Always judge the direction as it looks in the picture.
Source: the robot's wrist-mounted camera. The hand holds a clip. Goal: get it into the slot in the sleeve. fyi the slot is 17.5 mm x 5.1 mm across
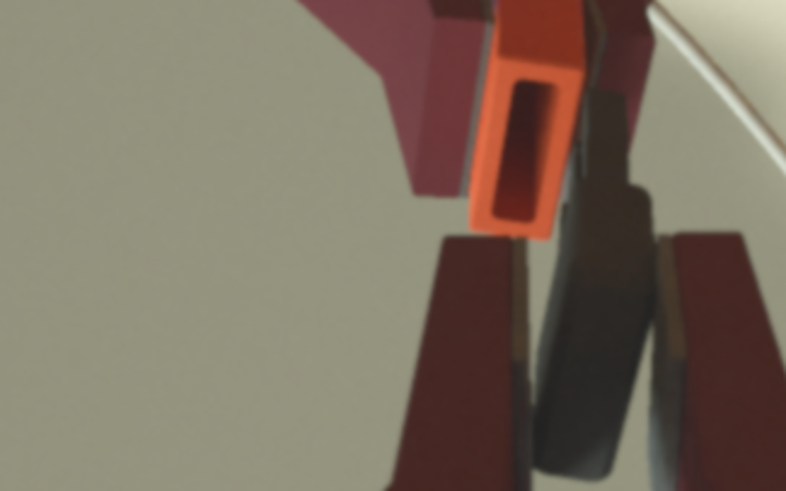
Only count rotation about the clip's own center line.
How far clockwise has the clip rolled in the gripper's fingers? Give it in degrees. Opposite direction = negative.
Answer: 11
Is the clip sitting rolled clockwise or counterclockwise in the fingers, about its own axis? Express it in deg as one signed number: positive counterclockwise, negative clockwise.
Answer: -11
